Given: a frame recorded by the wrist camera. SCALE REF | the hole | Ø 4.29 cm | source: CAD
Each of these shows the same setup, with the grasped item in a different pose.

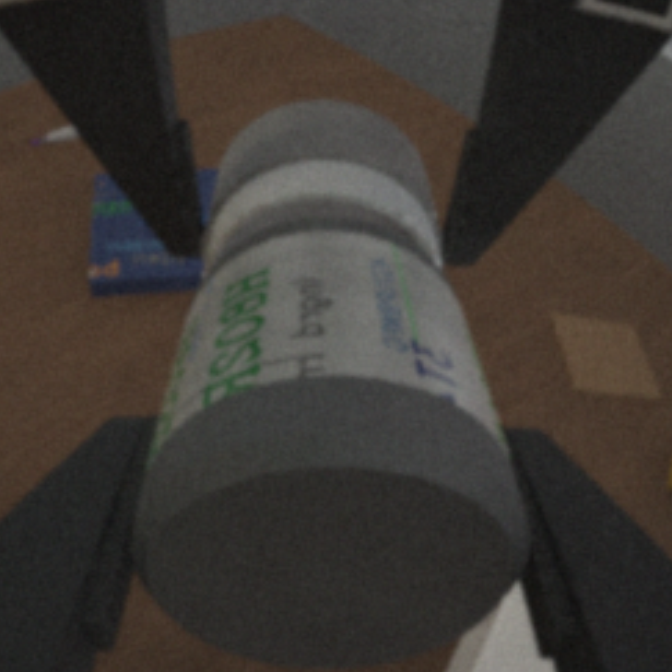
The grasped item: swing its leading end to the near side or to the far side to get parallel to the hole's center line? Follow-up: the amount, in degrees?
near side, 10°
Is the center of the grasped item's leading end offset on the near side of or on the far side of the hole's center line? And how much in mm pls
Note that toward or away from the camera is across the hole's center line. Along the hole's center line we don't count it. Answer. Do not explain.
near side, 12.5 mm
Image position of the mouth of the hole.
x=323, y=294

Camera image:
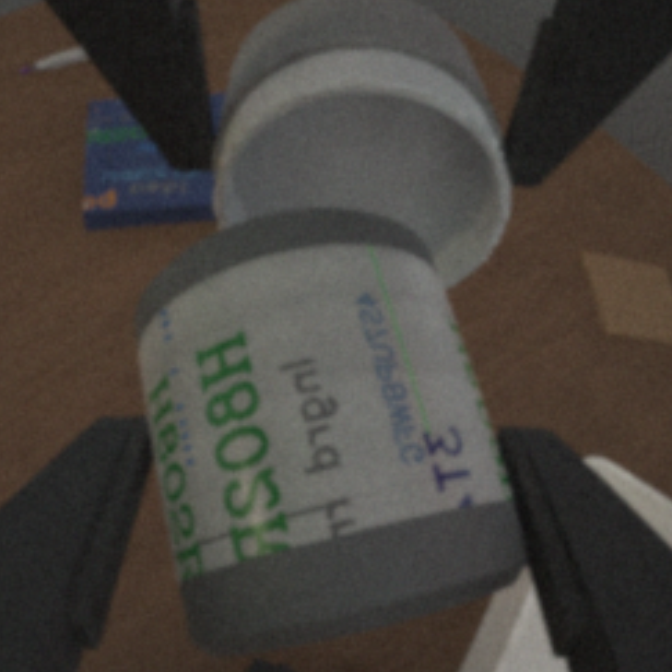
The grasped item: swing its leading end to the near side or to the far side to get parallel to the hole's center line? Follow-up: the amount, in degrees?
far side, 15°
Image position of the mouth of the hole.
x=363, y=214

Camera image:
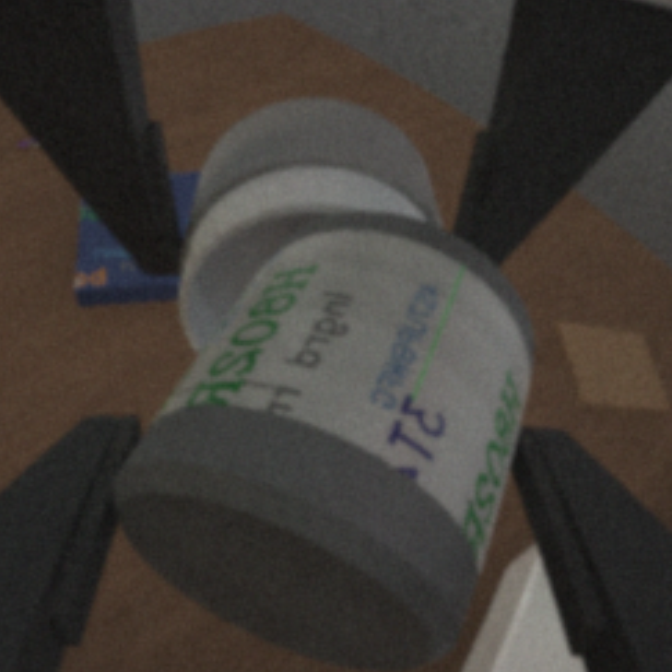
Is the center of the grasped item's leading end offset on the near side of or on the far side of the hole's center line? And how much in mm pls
near side, 9.0 mm
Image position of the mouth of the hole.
x=314, y=318

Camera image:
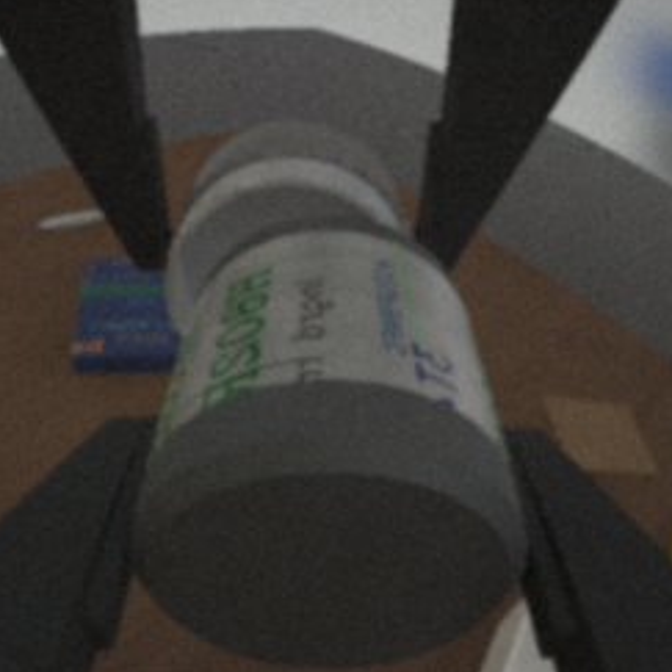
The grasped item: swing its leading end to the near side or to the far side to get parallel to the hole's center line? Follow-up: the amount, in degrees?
far side, 3°
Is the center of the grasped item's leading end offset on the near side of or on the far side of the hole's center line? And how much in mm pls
near side, 5.5 mm
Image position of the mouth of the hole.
x=289, y=296

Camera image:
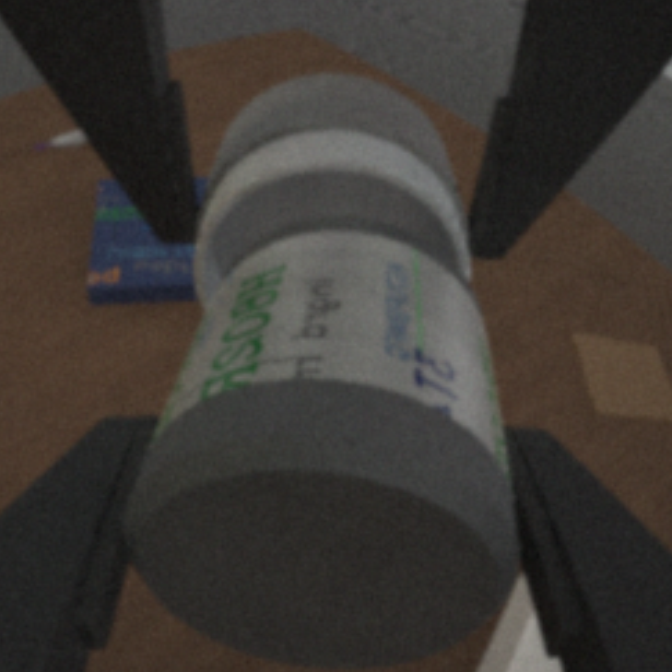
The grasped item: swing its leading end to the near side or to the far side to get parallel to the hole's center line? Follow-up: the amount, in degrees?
near side, 7°
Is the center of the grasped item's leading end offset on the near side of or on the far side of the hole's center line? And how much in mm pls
near side, 0.7 mm
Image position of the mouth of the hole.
x=331, y=285

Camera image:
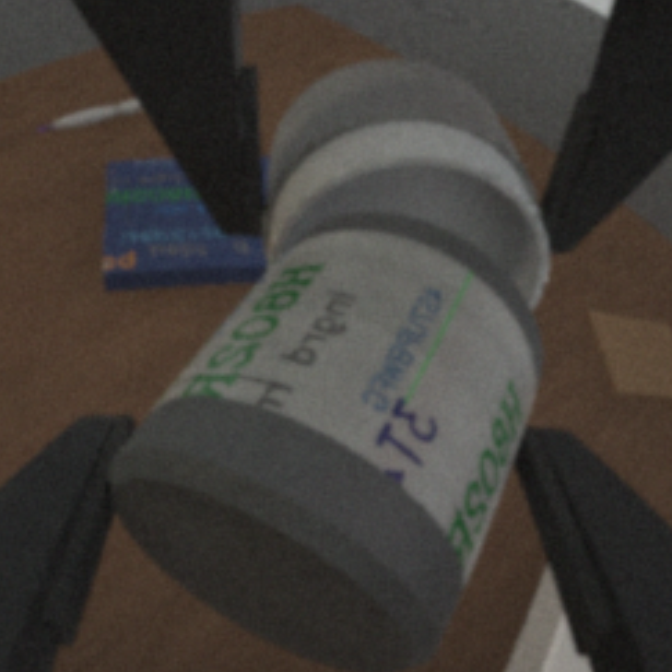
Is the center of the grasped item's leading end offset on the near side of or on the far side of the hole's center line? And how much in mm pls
near side, 2.0 mm
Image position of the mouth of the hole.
x=410, y=280

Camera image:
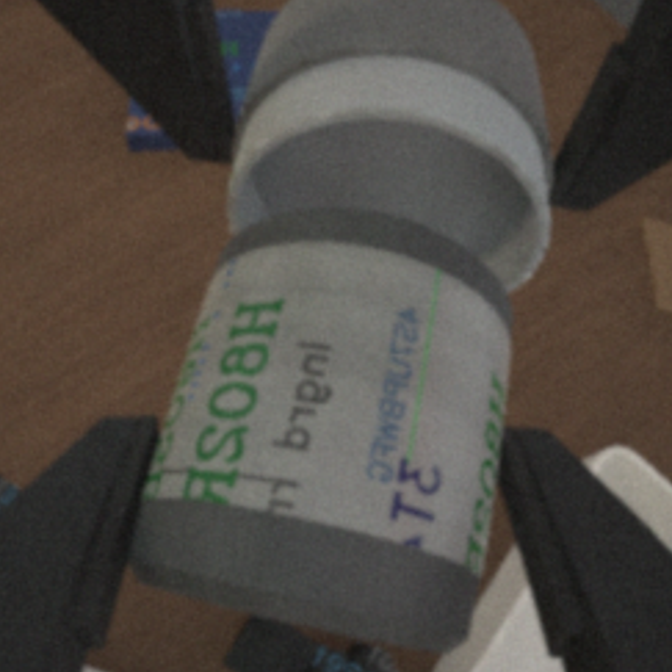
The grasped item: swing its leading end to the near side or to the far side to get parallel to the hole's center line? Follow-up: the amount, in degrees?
far side, 3°
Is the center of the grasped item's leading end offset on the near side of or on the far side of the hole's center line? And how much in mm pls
far side, 2.4 mm
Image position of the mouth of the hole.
x=386, y=235

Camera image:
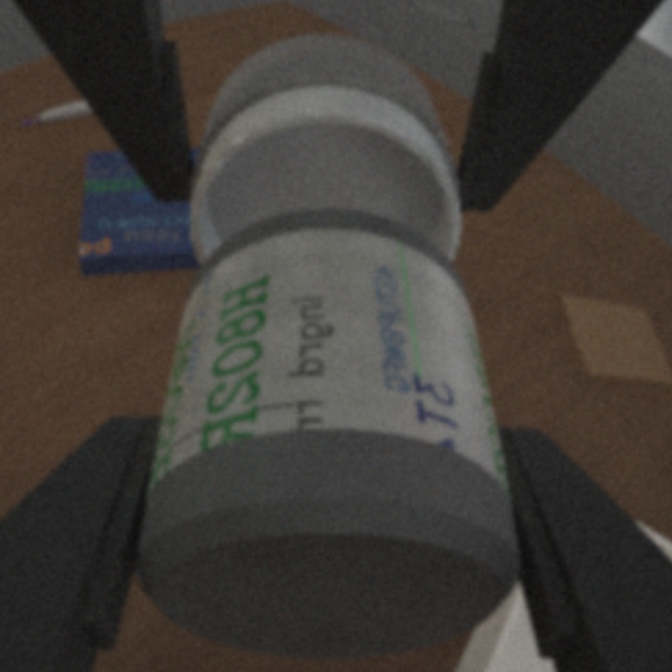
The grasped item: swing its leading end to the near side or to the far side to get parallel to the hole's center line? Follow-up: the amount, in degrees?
0°
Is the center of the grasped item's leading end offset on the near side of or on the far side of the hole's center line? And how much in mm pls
0.0 mm
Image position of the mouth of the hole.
x=325, y=236
